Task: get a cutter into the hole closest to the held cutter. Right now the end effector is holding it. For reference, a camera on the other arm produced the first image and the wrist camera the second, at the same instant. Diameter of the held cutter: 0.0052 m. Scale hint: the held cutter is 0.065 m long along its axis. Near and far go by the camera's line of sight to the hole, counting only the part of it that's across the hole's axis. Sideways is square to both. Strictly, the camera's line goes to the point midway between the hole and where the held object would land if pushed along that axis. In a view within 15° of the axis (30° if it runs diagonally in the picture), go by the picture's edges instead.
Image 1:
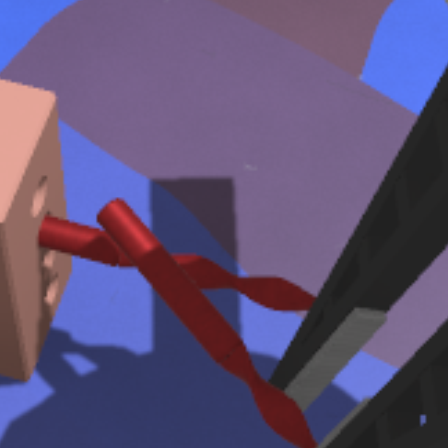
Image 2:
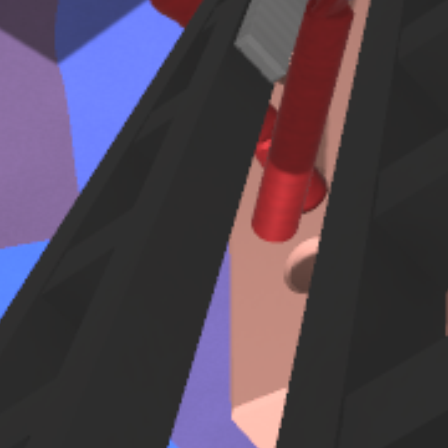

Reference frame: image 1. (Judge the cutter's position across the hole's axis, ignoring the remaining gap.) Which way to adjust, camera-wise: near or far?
Far.

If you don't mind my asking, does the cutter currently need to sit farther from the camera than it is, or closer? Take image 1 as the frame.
farther

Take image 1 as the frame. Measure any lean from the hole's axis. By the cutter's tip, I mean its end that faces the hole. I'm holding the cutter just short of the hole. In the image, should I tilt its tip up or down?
Down

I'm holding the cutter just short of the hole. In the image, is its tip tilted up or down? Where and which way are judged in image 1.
Up

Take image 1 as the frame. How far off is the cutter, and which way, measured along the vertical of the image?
1 mm toward the top

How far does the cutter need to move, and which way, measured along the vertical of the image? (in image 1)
1 mm toward the bottom

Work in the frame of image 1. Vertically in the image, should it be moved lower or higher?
Lower

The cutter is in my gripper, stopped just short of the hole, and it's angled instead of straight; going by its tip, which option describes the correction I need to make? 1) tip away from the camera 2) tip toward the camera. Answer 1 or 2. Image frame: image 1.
2
